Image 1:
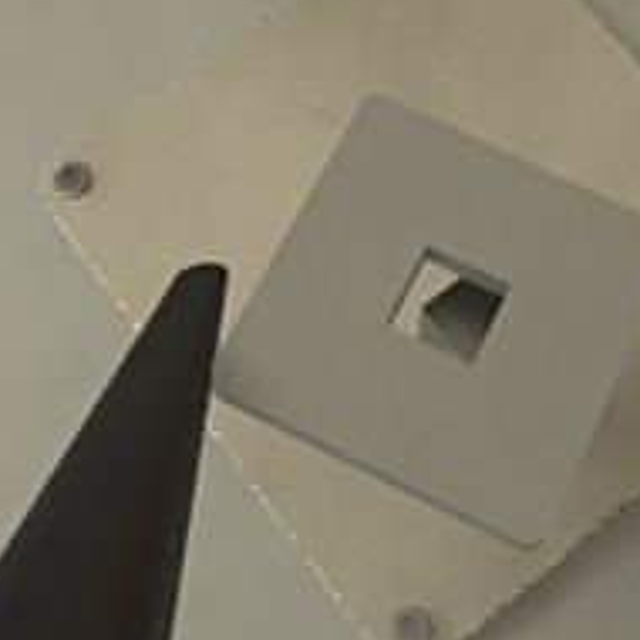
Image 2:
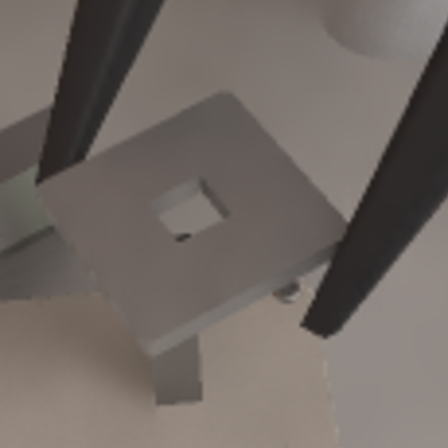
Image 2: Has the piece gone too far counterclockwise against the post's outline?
Yes
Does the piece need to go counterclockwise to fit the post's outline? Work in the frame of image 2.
No
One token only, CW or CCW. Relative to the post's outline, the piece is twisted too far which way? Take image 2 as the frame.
CCW
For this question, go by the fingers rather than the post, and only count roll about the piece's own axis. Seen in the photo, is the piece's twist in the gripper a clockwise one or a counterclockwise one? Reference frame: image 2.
It's a clockwise twist.
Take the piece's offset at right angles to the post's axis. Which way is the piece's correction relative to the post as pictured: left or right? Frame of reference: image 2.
Left
